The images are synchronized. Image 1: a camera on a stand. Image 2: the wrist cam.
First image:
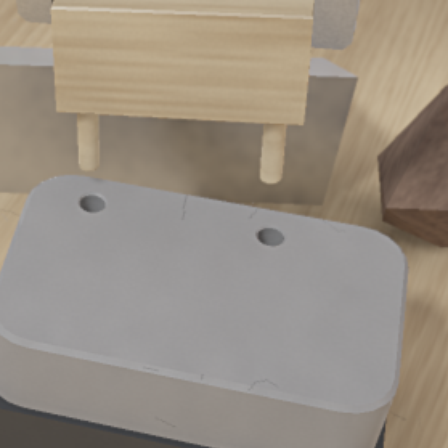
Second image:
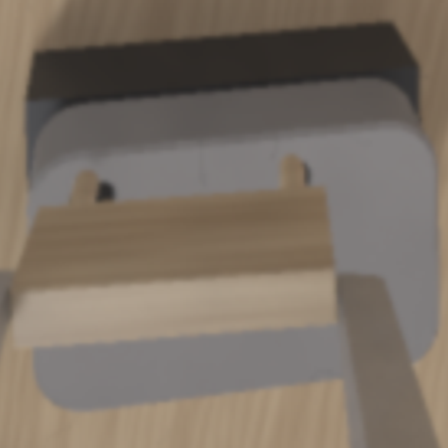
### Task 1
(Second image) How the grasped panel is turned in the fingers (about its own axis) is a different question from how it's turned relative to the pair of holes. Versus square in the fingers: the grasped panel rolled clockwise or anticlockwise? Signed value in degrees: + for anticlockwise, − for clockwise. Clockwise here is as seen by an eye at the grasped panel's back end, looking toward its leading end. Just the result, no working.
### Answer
5.1
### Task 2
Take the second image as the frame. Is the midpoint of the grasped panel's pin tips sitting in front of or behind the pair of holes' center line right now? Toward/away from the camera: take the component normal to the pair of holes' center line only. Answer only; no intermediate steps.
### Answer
in front
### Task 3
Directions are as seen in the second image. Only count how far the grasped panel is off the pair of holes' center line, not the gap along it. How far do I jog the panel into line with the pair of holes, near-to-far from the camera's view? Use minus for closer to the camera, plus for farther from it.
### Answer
+6 mm
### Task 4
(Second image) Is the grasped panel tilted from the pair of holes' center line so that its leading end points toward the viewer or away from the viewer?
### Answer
away
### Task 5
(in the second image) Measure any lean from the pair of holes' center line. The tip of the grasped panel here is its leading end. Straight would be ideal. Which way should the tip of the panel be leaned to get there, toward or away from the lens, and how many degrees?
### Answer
Toward the lens, 3.3°
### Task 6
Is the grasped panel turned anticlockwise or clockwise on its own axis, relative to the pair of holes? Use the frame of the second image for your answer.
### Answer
anticlockwise
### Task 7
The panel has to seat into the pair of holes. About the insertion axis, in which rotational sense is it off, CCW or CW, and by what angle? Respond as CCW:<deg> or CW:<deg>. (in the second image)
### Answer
CCW:2.0
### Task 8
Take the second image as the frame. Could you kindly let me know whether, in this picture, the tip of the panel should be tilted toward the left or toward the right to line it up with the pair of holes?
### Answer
The tip should be tilted toward the left.
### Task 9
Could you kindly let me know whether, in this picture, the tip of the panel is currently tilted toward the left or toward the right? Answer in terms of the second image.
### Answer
The tip is tilted toward the right.
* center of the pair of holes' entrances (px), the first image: (180, 218)
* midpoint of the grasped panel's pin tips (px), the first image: (178, 173)
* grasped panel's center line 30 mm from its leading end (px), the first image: (181, 39)
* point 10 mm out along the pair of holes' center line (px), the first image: (187, 180)
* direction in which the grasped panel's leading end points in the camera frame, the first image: [0.10, 0.70, 0.71]
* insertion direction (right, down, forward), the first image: [0.00, 0.64, 0.77]
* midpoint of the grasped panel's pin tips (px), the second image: (189, 171)
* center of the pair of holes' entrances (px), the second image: (200, 186)
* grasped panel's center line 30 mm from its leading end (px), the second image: (178, 274)
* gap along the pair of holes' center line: 6 mm
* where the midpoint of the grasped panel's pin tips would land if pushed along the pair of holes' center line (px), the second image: (187, 153)
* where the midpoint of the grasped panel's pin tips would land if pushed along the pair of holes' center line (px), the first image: (174, 195)
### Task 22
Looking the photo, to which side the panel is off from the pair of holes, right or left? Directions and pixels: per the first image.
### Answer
Left
